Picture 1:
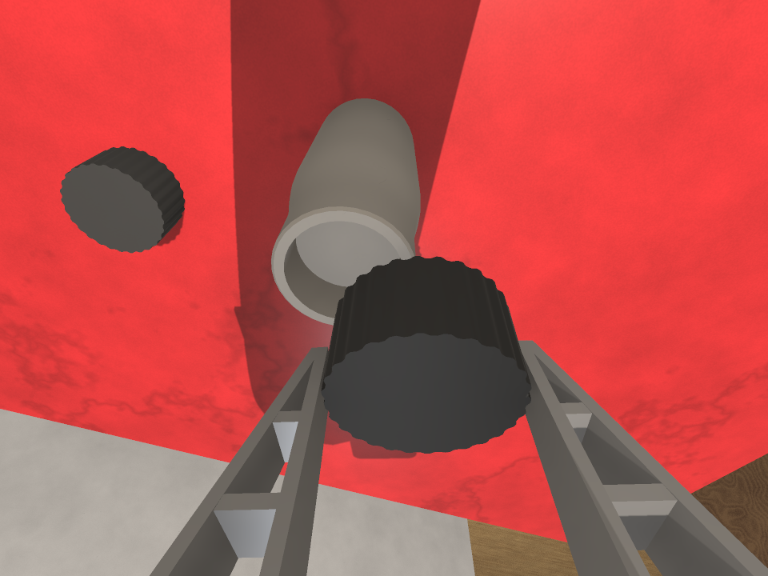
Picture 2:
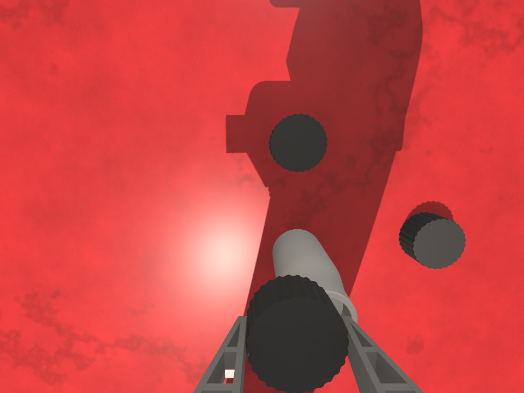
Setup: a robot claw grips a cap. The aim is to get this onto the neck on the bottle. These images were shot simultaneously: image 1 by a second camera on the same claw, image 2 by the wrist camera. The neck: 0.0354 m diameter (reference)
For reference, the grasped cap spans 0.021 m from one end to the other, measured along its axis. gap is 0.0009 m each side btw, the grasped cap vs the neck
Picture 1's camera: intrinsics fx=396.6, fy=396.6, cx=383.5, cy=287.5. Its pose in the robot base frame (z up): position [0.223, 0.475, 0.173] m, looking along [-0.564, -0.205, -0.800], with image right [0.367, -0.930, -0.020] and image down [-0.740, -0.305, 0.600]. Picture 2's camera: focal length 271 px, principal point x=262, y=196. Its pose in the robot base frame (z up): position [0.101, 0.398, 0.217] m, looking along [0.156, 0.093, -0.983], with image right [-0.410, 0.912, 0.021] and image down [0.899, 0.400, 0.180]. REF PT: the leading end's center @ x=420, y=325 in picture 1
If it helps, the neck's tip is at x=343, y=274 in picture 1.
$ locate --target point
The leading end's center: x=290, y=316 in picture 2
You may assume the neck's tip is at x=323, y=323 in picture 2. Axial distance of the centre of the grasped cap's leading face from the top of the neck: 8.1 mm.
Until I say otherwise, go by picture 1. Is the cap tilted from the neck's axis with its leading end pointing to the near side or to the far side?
Near side
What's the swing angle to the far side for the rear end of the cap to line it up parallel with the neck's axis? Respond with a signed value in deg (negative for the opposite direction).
-4
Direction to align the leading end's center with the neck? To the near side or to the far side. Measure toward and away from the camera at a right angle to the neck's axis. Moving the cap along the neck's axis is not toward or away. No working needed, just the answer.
Near side
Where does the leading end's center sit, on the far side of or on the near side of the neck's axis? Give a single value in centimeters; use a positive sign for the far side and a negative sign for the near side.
0.8
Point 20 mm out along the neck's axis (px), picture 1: x=333, y=331
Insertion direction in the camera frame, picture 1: [0.02, -0.60, 0.80]
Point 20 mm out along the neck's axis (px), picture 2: x=334, y=352
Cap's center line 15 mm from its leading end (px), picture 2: x=295, y=336
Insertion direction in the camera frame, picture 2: [-0.02, -0.18, 0.98]
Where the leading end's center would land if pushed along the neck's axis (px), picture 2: x=288, y=306
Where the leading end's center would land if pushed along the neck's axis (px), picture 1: x=419, y=303
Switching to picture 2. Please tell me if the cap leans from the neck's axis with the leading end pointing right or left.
Left
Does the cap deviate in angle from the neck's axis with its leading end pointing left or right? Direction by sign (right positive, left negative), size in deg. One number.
-2
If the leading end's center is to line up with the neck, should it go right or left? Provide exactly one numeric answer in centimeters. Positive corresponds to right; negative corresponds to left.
1.5
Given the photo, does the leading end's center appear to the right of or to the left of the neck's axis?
Left
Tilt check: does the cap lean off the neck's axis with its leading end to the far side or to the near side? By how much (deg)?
3° to the far side
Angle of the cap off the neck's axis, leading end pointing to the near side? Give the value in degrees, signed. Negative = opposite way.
-3
